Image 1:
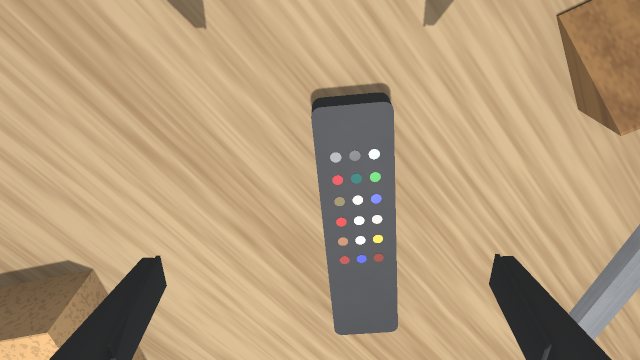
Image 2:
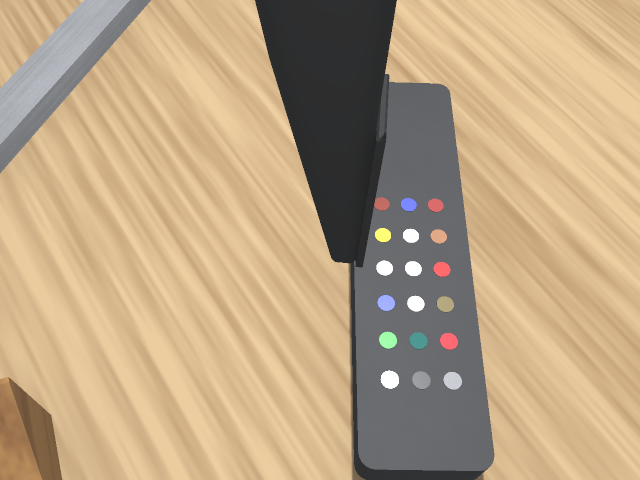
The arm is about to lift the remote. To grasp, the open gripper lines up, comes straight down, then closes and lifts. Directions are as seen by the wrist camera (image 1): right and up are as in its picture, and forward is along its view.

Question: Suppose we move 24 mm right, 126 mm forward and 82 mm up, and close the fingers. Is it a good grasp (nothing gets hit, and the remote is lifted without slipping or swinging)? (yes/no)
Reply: no

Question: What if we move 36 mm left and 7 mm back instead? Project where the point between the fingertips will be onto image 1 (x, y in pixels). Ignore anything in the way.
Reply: (204, 274)

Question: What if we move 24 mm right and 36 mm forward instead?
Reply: (385, 251)

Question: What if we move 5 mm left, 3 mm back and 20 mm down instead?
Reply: (309, 338)

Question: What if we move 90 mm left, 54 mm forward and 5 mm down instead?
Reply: (117, 254)

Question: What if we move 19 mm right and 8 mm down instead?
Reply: (387, 296)

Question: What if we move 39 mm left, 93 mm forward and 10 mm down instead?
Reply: (250, 251)
